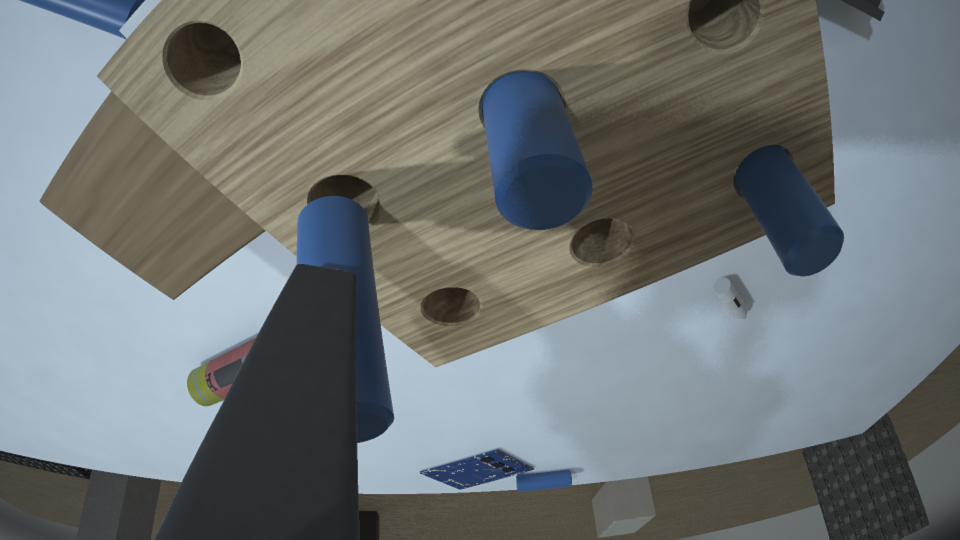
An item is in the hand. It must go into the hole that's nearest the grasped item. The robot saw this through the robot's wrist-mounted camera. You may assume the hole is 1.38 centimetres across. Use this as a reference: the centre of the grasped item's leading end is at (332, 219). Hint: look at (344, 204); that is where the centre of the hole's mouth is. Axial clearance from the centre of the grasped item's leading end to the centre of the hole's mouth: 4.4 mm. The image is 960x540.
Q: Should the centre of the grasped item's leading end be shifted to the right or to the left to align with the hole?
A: Right
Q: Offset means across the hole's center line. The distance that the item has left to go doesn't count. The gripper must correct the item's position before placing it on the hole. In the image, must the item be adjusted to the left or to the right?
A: To the right
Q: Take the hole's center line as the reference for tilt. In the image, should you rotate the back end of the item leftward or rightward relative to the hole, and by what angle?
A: Leftward, 10°
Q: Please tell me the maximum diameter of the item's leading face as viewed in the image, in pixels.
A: 59 px
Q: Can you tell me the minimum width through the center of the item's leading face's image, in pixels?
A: 43 px
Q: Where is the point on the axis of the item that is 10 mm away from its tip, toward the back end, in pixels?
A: (334, 258)
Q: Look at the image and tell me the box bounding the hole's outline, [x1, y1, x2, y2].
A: [310, 176, 379, 230]
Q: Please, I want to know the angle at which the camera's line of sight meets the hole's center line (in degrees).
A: 41 degrees
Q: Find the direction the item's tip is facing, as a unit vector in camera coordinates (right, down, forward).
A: [-0.22, -0.76, 0.62]
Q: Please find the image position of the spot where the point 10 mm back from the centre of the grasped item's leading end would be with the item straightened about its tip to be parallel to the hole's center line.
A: (325, 257)
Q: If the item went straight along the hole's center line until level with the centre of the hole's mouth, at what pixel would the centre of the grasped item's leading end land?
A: (335, 203)
